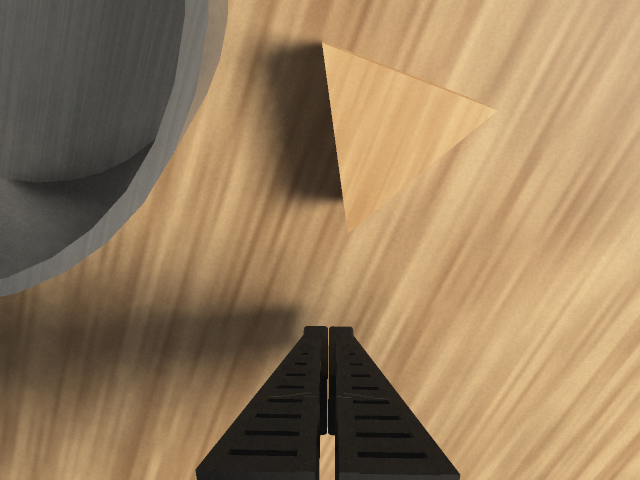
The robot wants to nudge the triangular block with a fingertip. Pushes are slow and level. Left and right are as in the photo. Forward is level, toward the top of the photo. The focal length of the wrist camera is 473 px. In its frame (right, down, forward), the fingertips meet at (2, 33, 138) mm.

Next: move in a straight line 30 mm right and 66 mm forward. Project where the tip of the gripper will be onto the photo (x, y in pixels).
(458, 124)

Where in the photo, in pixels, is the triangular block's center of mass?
(383, 124)

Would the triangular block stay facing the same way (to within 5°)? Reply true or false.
false

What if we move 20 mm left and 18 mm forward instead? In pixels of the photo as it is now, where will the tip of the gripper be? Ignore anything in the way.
(258, 301)
